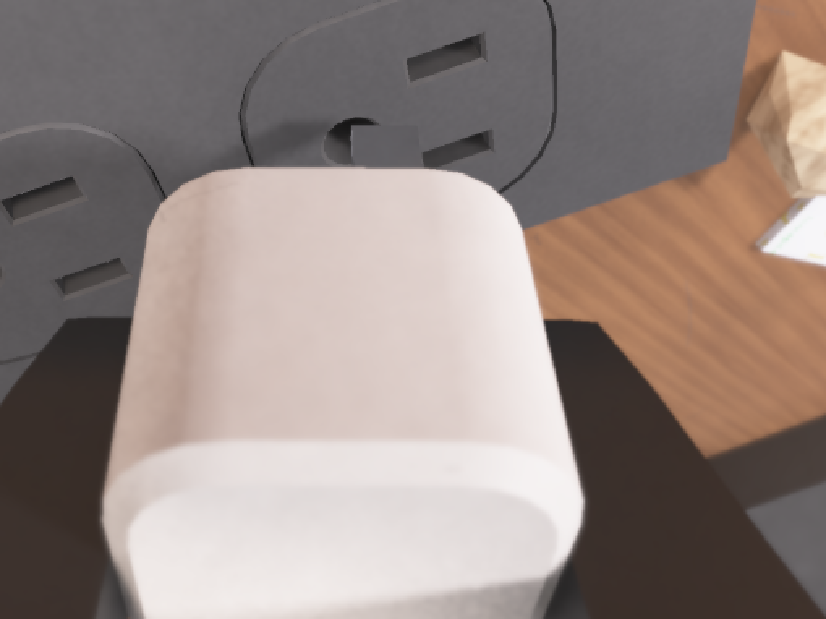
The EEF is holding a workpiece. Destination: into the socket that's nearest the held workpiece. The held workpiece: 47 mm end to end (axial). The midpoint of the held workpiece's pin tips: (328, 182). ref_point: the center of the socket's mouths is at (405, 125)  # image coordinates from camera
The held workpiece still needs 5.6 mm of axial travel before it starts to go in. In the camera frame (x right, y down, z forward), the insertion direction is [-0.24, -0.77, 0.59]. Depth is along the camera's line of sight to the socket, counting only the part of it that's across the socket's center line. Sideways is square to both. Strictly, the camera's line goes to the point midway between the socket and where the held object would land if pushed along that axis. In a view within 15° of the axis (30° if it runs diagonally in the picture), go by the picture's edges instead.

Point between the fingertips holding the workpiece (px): (331, 334)
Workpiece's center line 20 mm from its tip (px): (332, 324)
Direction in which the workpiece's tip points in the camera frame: [0.00, -0.75, 0.67]
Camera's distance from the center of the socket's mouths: 10.6 cm
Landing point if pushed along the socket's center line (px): (315, 147)
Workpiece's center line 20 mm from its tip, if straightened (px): (385, 330)
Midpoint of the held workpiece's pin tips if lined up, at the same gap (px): (421, 159)
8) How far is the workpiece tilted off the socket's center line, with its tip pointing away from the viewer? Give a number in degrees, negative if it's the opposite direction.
9.1
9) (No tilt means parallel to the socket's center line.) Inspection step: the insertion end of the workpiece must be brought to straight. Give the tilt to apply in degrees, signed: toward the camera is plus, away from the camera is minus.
9.1°
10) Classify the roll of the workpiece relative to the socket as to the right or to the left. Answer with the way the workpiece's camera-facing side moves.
Right
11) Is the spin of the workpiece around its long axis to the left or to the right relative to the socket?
Right
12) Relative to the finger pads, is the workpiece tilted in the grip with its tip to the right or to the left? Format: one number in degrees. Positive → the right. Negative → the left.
0.0
